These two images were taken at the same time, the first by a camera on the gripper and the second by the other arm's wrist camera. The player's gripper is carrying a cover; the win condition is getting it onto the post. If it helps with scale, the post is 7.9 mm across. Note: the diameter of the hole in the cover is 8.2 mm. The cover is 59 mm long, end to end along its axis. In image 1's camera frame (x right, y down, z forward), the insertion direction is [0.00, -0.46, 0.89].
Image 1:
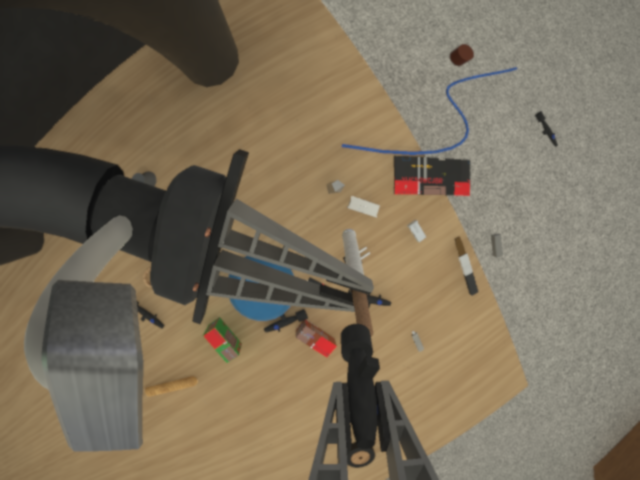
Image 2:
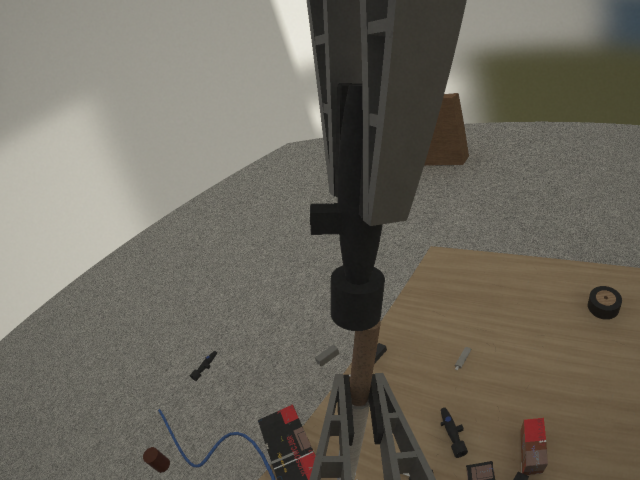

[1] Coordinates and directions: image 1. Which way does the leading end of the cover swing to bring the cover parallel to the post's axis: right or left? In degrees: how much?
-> left, 0.6°

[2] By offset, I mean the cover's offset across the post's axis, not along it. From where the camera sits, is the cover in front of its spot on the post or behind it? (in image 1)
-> in front

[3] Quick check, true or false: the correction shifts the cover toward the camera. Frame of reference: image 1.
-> False

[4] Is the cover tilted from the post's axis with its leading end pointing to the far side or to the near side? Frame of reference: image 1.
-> far side

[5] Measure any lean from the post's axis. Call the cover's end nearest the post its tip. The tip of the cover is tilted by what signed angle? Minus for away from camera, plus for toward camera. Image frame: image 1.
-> -2.2°
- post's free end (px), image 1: [365, 333]
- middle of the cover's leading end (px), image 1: [355, 334]
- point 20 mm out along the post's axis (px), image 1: [370, 362]
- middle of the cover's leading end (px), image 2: [355, 314]
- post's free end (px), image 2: [368, 321]
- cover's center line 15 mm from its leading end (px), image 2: [358, 269]
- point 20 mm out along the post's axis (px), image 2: [374, 267]
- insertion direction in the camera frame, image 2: [-0.01, 0.88, 0.47]
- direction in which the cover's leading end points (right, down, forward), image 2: [0.02, 0.87, 0.50]
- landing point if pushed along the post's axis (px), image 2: [353, 341]
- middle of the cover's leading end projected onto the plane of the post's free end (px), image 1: [353, 320]

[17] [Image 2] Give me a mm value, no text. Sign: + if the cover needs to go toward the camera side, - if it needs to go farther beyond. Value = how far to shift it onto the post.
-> -10
